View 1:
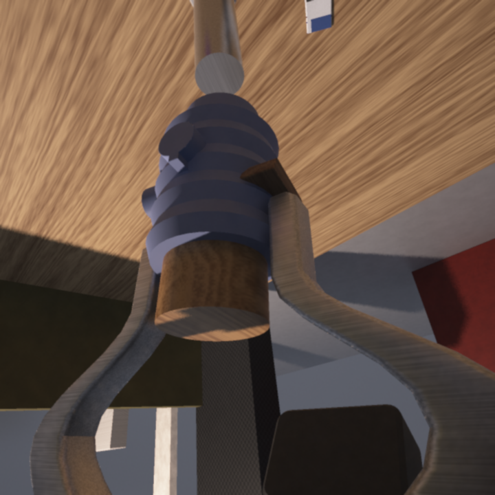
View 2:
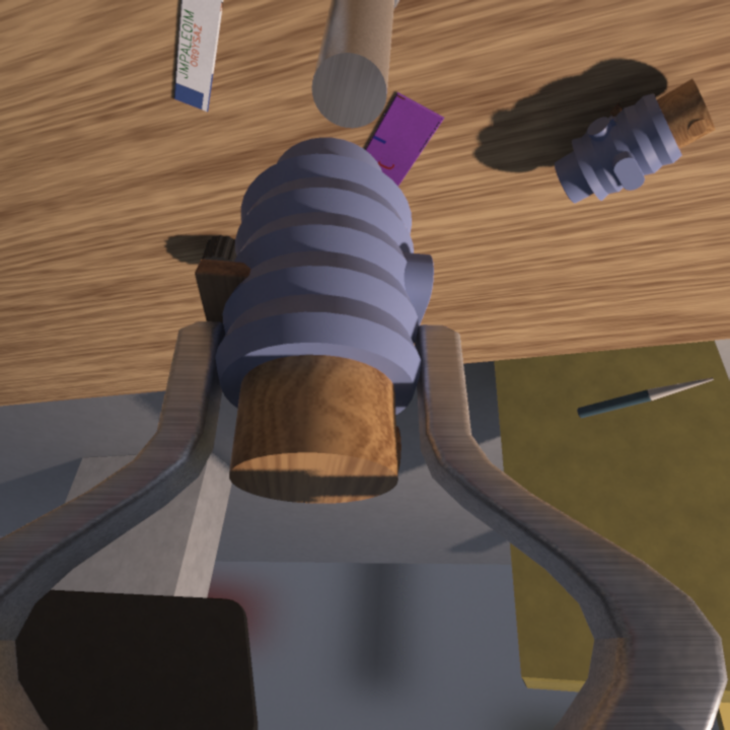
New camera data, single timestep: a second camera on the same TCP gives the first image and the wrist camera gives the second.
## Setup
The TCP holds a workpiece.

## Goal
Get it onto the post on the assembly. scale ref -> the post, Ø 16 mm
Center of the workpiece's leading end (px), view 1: (222, 125)
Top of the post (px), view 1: (219, 76)
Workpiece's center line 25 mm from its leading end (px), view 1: (219, 196)
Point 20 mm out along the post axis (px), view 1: (223, 118)
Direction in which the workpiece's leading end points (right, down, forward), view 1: [0.00, -0.87, 0.50]
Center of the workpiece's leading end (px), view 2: (328, 185)
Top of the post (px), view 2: (349, 92)
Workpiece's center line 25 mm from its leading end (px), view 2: (323, 290)
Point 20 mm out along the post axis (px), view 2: (340, 149)
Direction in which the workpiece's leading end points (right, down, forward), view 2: [0.00, -0.87, 0.50]
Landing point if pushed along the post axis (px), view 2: (341, 106)
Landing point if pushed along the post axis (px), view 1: (218, 66)

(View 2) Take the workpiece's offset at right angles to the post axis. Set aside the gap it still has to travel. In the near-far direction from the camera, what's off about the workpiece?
It's too far from the camera.

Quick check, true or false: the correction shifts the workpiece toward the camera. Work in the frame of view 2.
True

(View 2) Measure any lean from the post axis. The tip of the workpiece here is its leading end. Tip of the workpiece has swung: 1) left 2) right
1

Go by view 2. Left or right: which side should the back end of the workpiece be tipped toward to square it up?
Left

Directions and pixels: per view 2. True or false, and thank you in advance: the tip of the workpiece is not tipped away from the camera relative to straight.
True
